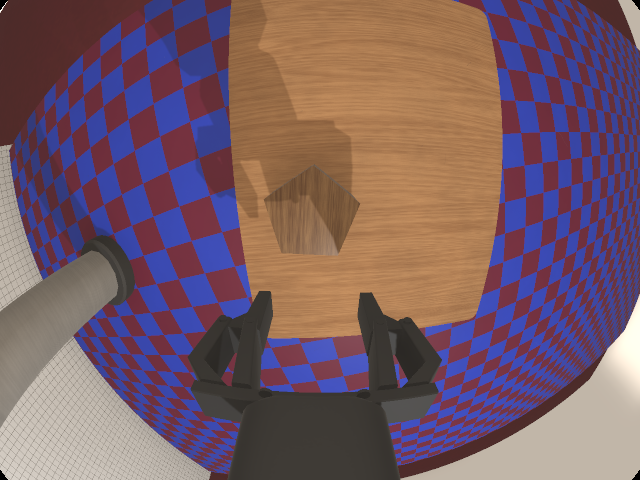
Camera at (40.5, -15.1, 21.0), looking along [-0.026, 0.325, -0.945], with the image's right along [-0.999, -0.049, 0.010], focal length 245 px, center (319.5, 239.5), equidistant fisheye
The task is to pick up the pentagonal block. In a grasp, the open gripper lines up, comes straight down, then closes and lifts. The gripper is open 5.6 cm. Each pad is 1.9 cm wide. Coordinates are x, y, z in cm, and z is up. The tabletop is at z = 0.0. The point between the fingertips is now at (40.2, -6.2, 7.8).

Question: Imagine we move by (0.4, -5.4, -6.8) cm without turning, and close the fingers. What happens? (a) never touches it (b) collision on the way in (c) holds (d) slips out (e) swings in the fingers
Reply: b

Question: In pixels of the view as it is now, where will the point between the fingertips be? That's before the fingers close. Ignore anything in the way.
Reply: (313, 201)

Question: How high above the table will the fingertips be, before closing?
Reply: 1.0 cm

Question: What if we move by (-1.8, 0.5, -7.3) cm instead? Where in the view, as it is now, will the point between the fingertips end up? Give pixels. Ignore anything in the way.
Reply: (335, 265)

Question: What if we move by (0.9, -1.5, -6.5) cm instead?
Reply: (305, 247)

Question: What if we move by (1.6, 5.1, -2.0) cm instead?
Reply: (293, 340)
